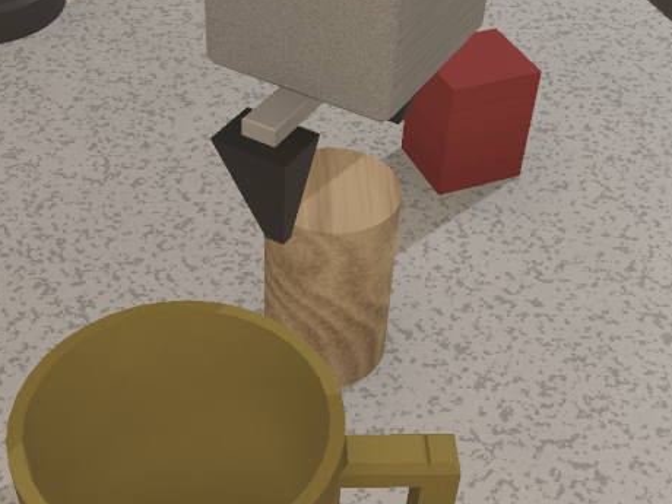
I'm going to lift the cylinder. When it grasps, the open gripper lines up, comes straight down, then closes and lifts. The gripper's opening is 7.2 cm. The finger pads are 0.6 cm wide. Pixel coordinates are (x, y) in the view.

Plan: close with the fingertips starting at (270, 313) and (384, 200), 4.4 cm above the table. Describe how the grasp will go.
It's held firmly, and lifts cleanly.
